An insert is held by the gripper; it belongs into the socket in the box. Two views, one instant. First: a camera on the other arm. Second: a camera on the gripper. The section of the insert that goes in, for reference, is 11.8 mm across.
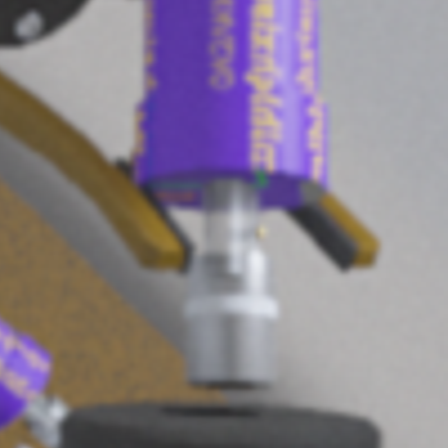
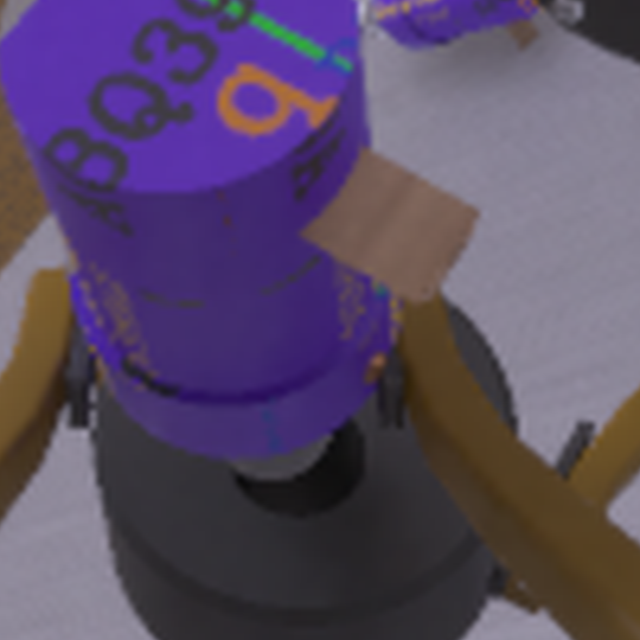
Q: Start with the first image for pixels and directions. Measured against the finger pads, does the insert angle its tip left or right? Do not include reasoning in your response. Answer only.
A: Left
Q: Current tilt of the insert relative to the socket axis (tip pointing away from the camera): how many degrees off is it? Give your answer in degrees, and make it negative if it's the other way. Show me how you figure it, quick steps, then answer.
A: If it were straight, the insert would be seen about 86° from end-on
It's seen about 95° from end-on
Its rear end leans 95 - 86 = 9° away from the camera, so its tip points towards the camera
=> -9
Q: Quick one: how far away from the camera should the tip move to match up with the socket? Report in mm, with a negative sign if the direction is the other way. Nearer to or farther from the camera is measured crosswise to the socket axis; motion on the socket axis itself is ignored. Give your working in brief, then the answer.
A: The first image: tip at [230, 385], socket at [209, 412]
The second image: tip at [271, 422], socket at [297, 453]
Let g be the gap along the axis, d the offset away from the first image's camera, and s the offset to the right in the first image
s ≈ 2.7 mm
In the first image it looks 3.6 mm out along the axis: 1.0 g + 0.09 d = 3.6
In the second image it looks 3.0 mm out along the axis: 0.49 g - 0.74 d + 0.46 s = 3.0
Solving: g = 3.6 mm, d = 0.0 mm
=> 0.0
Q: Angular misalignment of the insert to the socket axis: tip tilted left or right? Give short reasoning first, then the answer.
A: Tip at [230, 385]
50 mm back along its center line: [230, 24]
If it were straight, that would be at [244, 7]
The difference has a component of 12.3 px left
At about 7.41 px/mm, that's 12.3 / 7.41 = 1.7 mm
Its rear end leans asin(1.7 / 50) = 2° that way, so its tip points right
=> Right
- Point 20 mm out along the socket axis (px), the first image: [214, 261]
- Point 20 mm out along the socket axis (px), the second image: [292, 340]
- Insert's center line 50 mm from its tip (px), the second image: [212, 177]
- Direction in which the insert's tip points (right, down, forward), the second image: [0.12, 0.55, 0.83]
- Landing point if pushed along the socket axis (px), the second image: [273, 442]
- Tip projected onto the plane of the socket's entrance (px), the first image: [229, 412]
